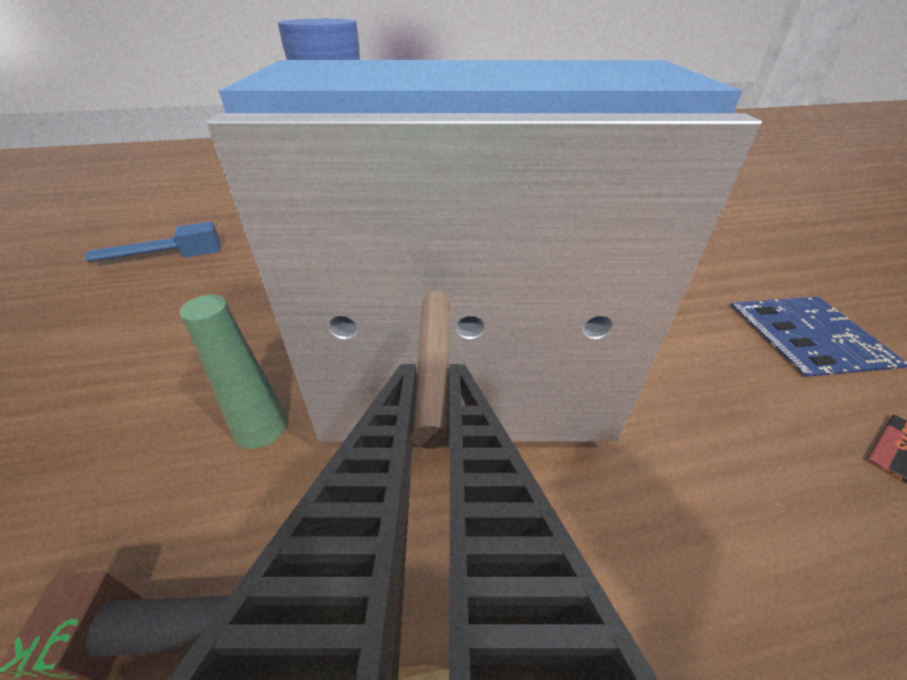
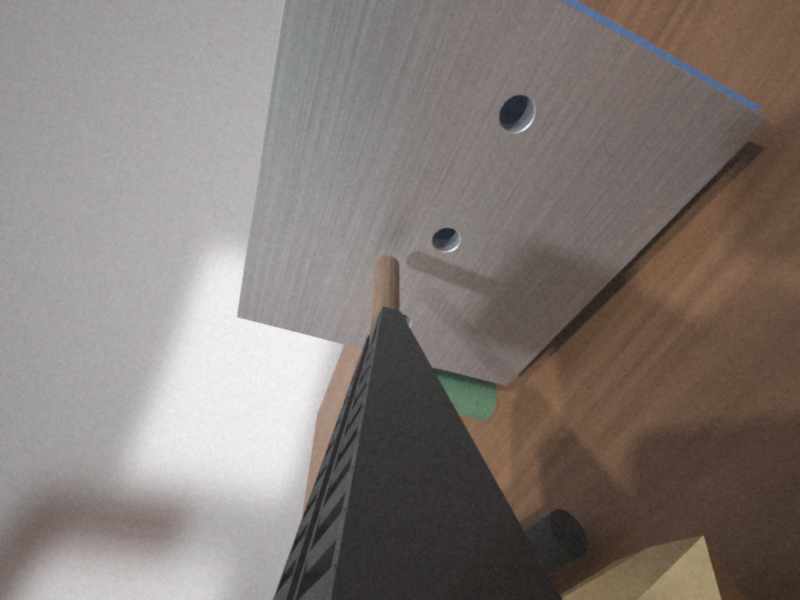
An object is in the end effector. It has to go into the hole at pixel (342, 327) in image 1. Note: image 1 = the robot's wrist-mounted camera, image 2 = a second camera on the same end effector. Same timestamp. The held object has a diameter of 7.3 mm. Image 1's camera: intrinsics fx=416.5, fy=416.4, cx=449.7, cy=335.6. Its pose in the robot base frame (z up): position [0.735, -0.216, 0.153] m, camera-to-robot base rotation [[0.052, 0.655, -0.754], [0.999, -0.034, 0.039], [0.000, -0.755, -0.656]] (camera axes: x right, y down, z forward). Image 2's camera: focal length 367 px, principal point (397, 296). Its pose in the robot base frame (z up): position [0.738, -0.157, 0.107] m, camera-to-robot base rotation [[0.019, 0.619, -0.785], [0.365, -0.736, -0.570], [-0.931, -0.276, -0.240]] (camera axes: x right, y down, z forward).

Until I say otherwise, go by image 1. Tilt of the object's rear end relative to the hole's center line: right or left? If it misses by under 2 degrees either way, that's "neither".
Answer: neither
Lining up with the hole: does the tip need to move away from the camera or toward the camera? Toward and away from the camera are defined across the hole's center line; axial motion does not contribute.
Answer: Away
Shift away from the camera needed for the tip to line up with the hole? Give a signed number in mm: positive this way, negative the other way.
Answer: 22.5
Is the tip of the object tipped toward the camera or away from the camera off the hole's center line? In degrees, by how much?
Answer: 0.0 degrees
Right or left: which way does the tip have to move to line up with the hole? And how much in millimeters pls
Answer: Left, 24.7 mm
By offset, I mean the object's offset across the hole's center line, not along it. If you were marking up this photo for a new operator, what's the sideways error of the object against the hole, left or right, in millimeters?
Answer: Right, 24.7 mm
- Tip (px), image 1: (436, 302)
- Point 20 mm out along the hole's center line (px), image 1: (328, 374)
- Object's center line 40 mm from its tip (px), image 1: (430, 424)
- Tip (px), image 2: (387, 265)
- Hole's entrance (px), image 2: (399, 322)
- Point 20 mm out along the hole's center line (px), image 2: (400, 364)
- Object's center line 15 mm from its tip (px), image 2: (386, 298)
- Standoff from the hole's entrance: 8.6 mm
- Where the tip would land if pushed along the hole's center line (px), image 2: (387, 249)
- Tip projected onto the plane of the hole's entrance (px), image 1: (436, 284)
